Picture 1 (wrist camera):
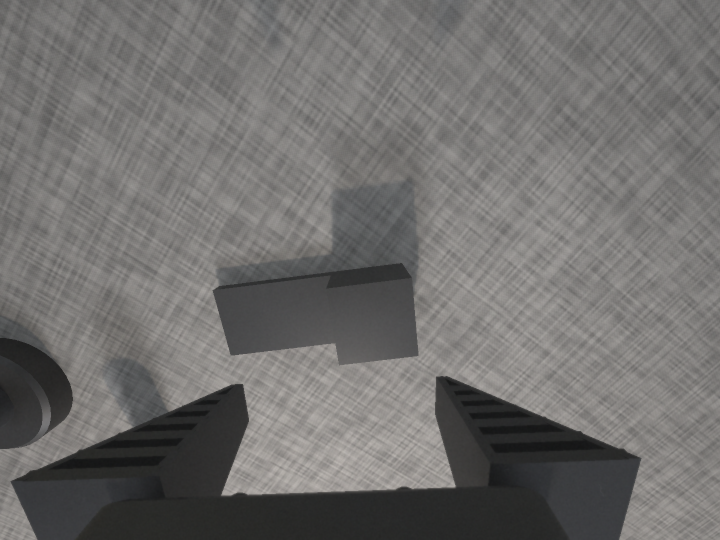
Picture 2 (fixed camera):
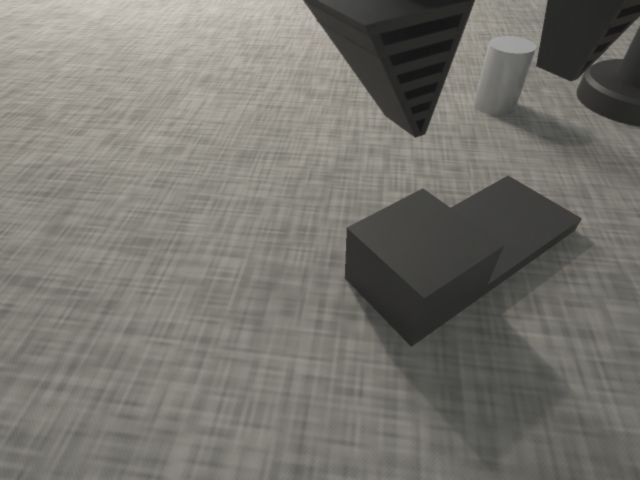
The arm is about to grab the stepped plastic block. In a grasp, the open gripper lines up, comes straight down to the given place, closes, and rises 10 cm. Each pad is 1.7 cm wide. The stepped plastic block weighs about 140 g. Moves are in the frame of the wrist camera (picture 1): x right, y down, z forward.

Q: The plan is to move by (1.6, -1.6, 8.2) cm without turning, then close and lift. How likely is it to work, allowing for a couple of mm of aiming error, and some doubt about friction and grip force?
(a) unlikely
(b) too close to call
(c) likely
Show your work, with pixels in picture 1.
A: Open fingertips: (319, 321) and (426, 317)
Their height above the table: 2.3 cm
Way in: clear.
The fingers overlap it by 1.6 cm from their tips.
Width at the pads: 5.3 cm
Once gripped, the pads press on it about 5° from head-on.
Weight: about 140 g
Center of mass: (344, 312), 1.9 cm horizontally from the middle of where it's gripped
The pads can hold that.
Answer: c

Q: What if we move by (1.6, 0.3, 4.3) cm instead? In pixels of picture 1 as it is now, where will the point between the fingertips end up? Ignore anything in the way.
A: (375, 368)

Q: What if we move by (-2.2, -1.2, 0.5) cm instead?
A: (287, 364)

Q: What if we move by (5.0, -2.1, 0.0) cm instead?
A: (468, 345)

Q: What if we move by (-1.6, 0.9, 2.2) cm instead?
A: (310, 396)

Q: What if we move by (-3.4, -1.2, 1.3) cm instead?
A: (264, 358)

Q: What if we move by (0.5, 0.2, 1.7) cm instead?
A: (355, 386)

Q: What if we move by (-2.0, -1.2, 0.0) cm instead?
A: (288, 368)
